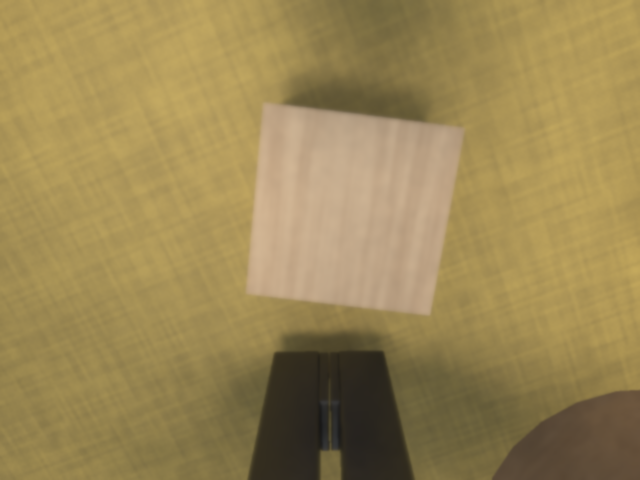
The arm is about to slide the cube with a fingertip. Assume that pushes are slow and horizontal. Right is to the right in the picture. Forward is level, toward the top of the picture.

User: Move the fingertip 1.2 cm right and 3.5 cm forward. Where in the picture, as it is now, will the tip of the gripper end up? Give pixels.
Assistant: (390, 221)

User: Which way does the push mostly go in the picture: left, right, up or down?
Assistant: up

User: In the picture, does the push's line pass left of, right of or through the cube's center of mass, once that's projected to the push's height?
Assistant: Right of it

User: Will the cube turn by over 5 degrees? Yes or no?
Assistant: Yes

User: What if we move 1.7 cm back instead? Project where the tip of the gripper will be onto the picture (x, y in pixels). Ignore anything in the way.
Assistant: (328, 440)
